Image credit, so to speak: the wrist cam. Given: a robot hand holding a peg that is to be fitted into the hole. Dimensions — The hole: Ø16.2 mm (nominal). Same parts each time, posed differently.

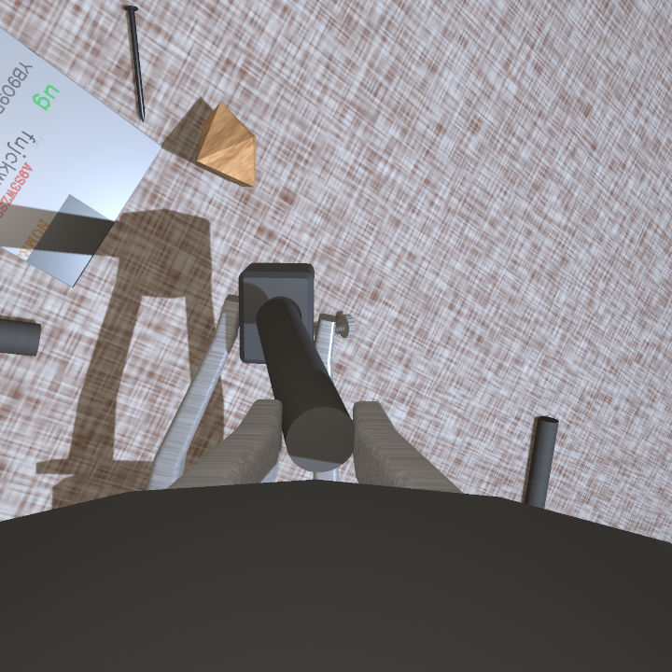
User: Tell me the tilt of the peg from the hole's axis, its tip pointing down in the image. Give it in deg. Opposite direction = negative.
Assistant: -4
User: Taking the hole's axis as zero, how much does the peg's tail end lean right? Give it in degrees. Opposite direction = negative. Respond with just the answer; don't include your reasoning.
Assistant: +9
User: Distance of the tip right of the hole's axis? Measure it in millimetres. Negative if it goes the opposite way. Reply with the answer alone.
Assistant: -0.1
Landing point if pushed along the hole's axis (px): (280, 311)

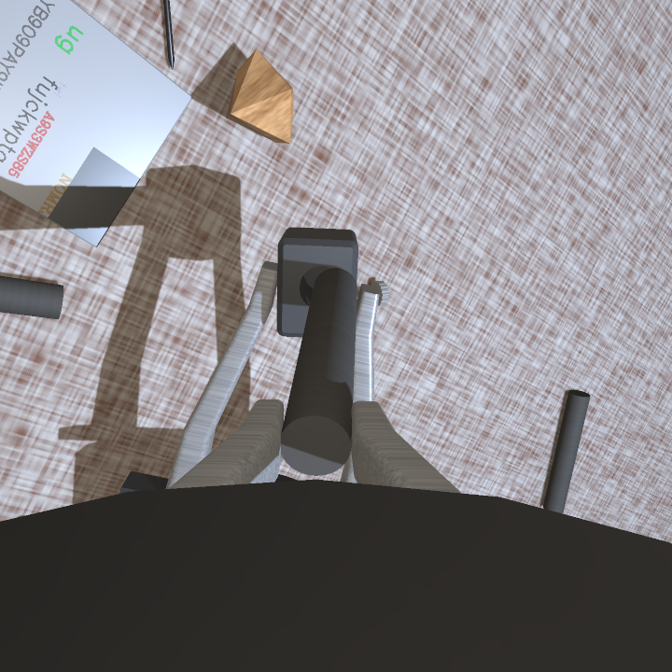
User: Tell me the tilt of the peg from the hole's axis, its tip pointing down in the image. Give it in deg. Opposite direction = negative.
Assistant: -8
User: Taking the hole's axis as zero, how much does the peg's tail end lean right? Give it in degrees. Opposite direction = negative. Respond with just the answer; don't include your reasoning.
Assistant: -2
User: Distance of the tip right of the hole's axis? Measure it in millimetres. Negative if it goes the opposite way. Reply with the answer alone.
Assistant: +4.8
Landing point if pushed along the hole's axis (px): (335, 288)

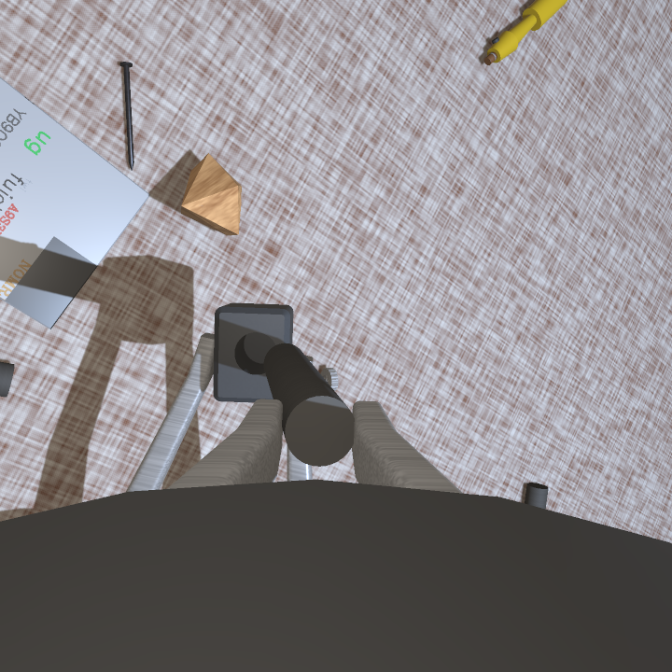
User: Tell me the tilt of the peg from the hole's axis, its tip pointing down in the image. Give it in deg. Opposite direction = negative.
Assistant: 0
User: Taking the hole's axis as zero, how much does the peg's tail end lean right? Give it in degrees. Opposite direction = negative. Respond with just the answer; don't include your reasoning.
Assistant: +8
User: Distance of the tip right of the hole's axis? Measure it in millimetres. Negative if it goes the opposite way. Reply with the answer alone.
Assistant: +11.2
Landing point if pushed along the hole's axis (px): (286, 361)

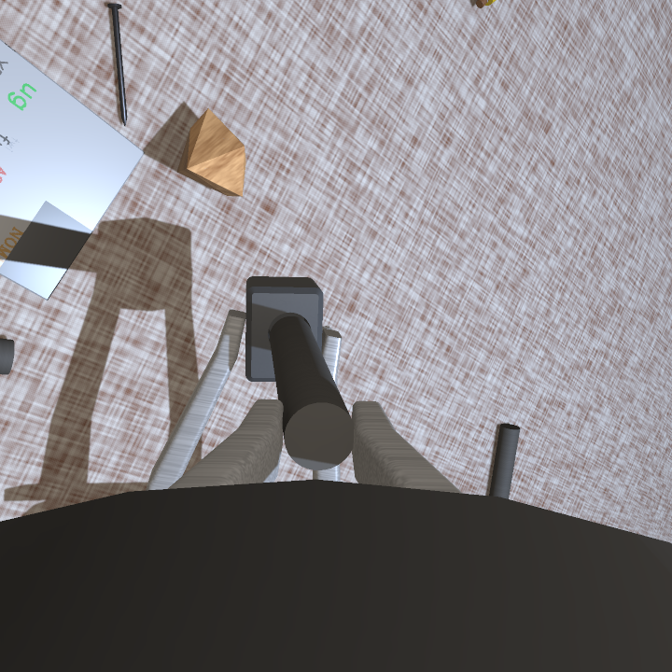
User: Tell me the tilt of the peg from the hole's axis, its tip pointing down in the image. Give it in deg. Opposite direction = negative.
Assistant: 0
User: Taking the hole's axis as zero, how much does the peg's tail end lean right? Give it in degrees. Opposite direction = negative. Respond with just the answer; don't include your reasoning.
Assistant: 0
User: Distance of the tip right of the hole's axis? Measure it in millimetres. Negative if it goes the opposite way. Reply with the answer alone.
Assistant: +0.1
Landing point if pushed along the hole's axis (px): (289, 333)

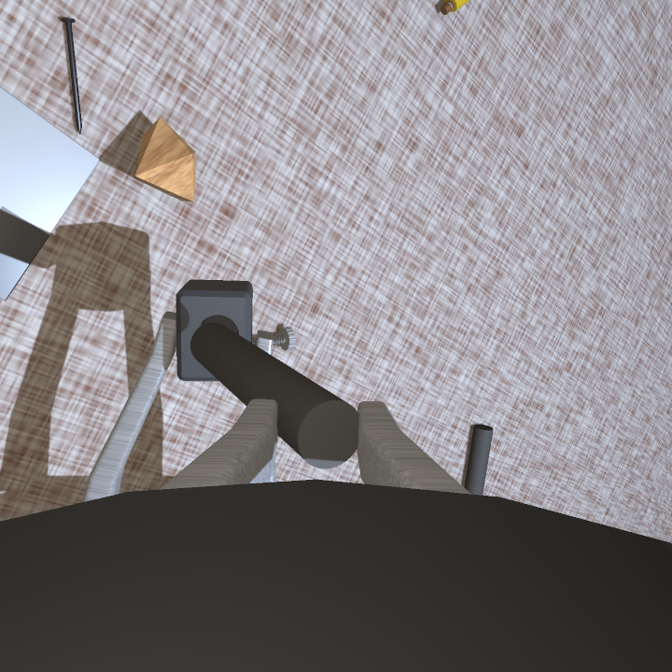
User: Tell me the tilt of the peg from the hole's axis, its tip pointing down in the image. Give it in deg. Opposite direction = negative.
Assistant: +1
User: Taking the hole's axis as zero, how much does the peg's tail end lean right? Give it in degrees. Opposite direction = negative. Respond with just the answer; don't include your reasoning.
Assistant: +20
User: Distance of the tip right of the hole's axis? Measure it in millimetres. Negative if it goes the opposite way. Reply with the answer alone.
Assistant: -0.1
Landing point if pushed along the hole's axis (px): (217, 329)

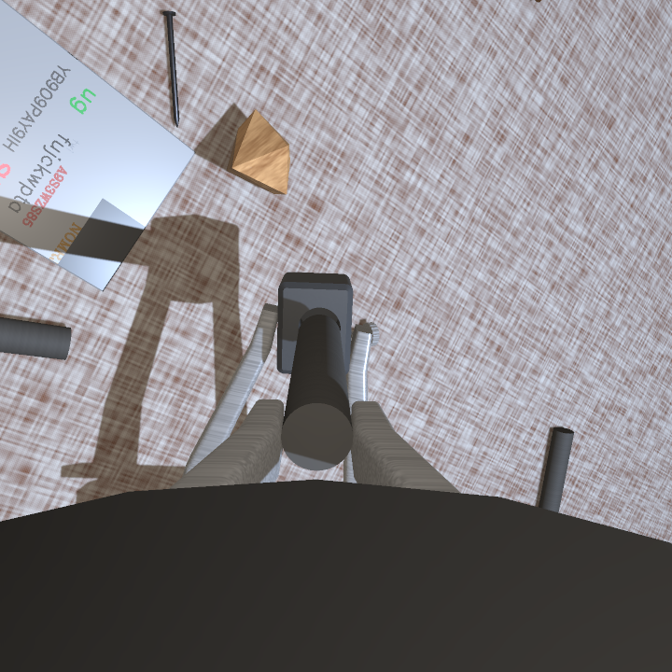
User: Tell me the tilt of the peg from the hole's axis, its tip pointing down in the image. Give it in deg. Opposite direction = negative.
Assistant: 0
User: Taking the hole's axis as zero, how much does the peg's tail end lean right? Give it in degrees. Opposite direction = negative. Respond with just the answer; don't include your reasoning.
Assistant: 0
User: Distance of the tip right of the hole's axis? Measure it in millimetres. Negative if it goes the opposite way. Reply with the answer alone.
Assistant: 0.0
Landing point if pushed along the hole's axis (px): (319, 328)

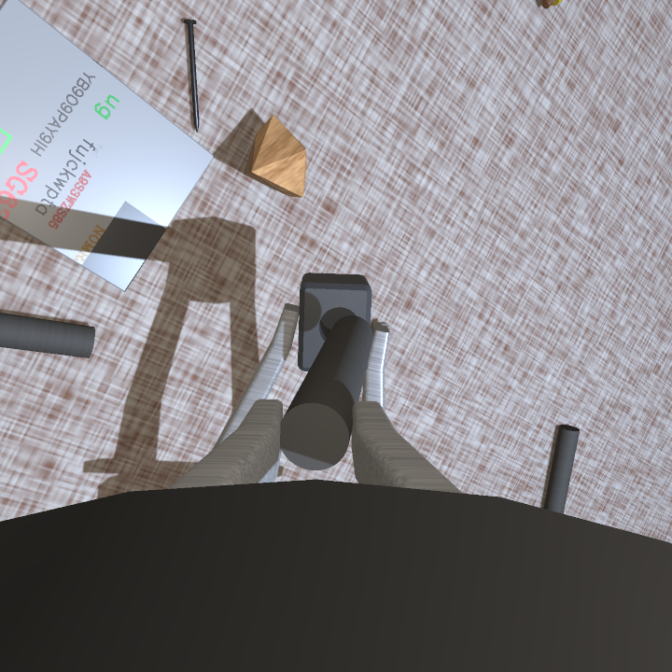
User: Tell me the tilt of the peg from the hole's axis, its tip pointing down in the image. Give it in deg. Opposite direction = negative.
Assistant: 0
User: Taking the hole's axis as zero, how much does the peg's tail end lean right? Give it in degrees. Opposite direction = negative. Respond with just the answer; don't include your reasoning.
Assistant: -8
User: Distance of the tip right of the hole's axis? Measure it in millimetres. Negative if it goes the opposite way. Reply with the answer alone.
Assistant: +4.0
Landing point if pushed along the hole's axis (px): (349, 324)
